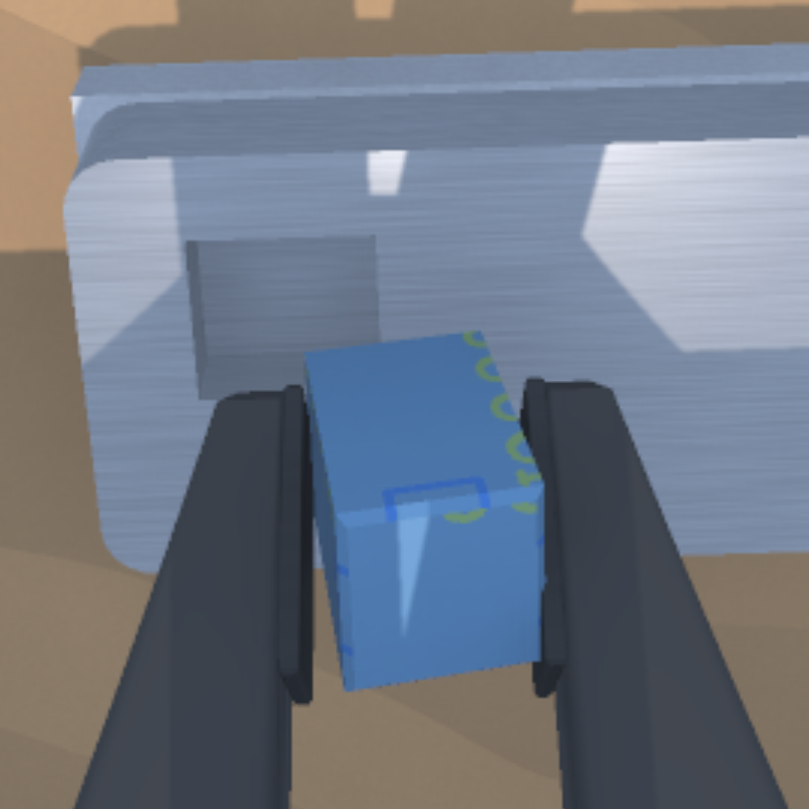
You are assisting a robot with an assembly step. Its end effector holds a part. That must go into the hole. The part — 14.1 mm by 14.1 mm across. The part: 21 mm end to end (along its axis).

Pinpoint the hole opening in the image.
(285, 319)

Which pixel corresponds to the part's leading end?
(395, 414)

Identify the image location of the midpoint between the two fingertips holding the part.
(415, 410)

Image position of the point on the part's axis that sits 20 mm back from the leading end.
(442, 585)

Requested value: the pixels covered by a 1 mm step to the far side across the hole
10.0

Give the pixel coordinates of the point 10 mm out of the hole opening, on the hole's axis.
(277, 395)

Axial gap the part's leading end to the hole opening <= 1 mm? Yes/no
No

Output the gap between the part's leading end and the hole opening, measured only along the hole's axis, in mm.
7.9 mm

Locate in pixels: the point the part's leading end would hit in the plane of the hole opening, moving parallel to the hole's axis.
(394, 354)

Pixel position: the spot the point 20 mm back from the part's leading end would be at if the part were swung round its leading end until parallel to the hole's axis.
(396, 607)

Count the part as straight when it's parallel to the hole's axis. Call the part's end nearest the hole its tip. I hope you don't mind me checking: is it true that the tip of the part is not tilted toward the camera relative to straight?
Yes

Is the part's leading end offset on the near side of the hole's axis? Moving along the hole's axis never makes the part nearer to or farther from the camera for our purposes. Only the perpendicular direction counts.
No

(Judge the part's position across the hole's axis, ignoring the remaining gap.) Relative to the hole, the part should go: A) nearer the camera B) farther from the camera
A

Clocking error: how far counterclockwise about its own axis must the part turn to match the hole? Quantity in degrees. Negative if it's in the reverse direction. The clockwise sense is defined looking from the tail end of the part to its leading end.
0

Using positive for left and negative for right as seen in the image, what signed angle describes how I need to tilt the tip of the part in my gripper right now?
-9°
